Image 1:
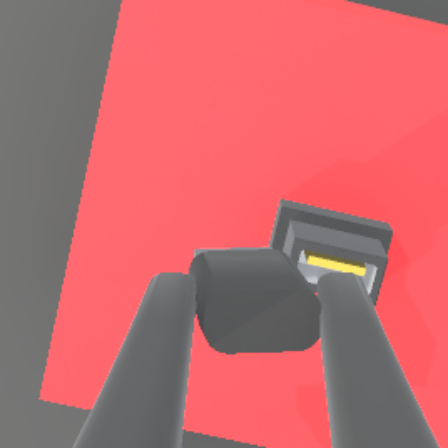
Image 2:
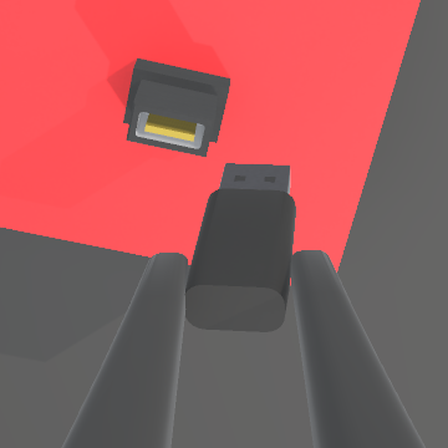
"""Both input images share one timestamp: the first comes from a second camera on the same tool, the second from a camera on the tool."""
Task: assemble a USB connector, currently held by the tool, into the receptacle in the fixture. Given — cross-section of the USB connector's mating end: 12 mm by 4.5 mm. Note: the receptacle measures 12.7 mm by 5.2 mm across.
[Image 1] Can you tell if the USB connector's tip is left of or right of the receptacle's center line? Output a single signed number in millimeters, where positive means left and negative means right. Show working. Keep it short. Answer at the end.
Leading end at [232, 261], receptacle at [335, 272]
Gap along the axis ≈ 10.0 mm
Pushed straight in, it lands at [232, 246]
Its miss has a component of 103.7 px left
Scale that way ≈ 6.19 px/mm
Offset = 103.7 / 6.19 = 16.8 mm
Final answer: +16.8
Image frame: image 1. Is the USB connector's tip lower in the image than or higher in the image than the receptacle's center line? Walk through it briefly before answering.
Leading end at [232, 261], receptacle at [335, 272]
Gap along the axis ≈ 10.0 mm
Pushed straight in, it lands at [232, 246]
Its miss has a component of 27.3 px up in the image
Scale that way ≈ 5.99 px/mm
Offset = 27.3 / 5.99 = 4.6 mm
Final answer: higher
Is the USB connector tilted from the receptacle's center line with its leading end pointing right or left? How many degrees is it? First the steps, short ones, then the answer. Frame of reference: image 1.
Leading end at [232, 261]
30 mm back along its center line: [254, 304]
If it were straight, that would be at [235, 320]
The difference has a component of 19.3 px right
At about 7.65 px/mm, that's 19.3 / 7.65 = 2.5 mm
Its tail end leans asin(2.5 / 30) = 5° that way, so its leading end points left
Final answer: 5° left
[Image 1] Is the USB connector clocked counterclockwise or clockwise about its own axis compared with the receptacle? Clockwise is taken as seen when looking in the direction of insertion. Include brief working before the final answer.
Across its leading end, its midline runs from [193, 262] to [271, 260]
Matched to the receptacle, that would run from [194, 253] to [270, 269]
So it's rolled about 13° counterclockwise
Final answer: counterclockwise
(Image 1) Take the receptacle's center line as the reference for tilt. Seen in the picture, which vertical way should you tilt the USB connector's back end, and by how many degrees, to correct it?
Down, 4°
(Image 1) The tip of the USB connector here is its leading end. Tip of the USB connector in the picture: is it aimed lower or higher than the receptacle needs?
lower
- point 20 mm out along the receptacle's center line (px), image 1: [347, 308]
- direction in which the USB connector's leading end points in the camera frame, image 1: [-0.11, -0.18, 0.98]
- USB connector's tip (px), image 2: [257, 174]
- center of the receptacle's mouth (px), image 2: [170, 130]
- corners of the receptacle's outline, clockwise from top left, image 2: [139, 111], [205, 125], [199, 149], [135, 135]
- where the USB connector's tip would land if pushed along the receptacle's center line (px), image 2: [258, 152]
